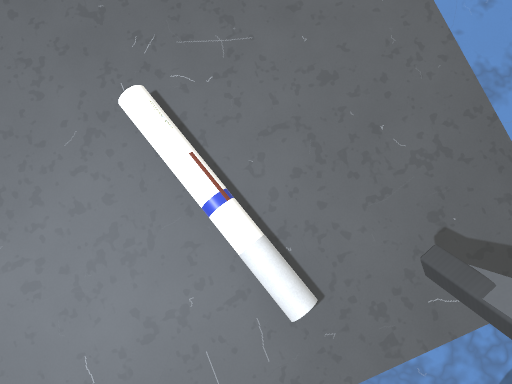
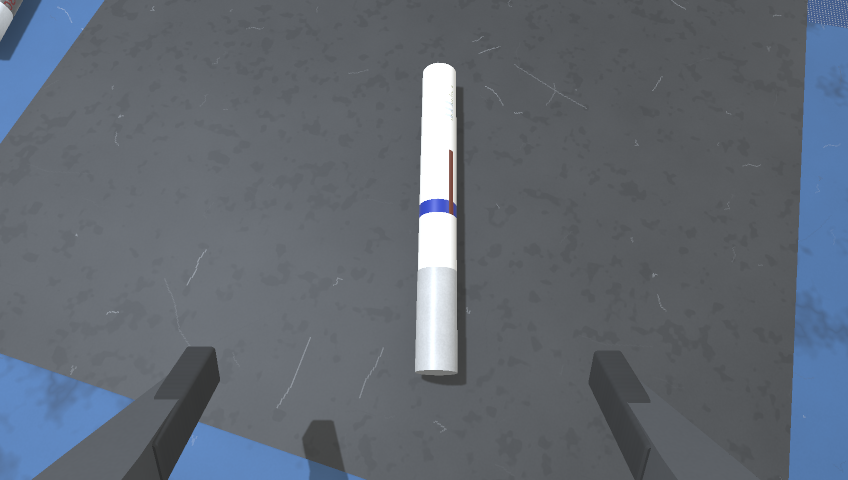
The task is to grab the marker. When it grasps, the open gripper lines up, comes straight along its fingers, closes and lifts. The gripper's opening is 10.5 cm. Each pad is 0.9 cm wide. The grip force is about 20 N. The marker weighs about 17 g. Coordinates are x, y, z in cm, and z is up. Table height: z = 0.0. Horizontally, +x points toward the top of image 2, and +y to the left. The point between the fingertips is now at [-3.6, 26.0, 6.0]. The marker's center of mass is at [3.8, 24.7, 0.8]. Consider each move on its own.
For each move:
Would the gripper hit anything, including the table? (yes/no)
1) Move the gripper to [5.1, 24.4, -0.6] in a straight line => yes
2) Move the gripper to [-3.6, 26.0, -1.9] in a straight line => yes
